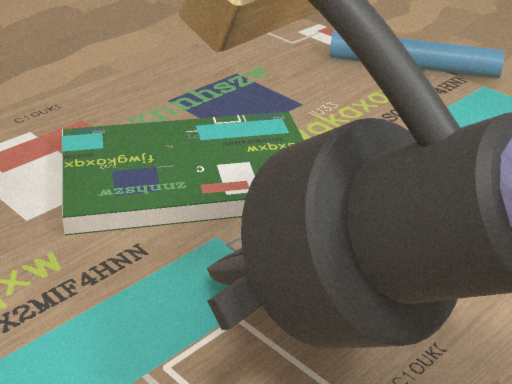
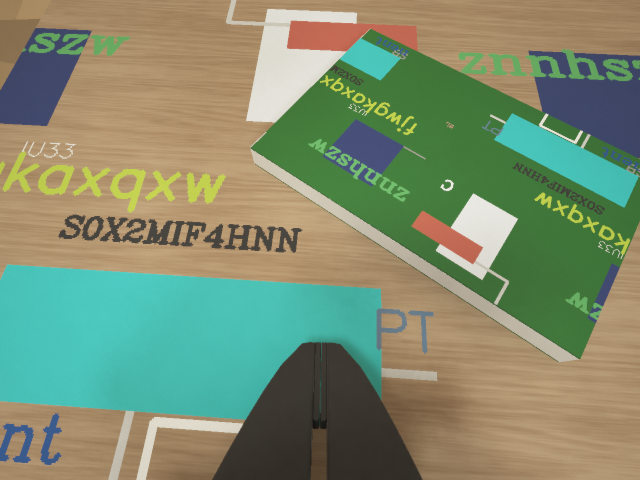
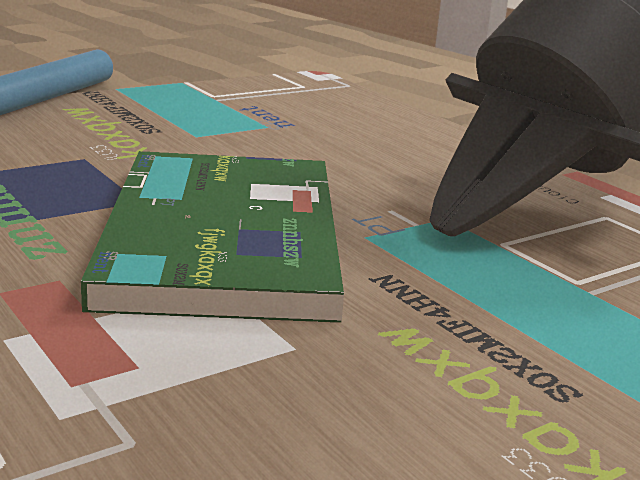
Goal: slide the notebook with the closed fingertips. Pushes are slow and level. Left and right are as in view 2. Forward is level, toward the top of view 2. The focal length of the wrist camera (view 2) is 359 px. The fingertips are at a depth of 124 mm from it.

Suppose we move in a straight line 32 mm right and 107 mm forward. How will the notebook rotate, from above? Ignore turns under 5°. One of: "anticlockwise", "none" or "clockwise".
clockwise
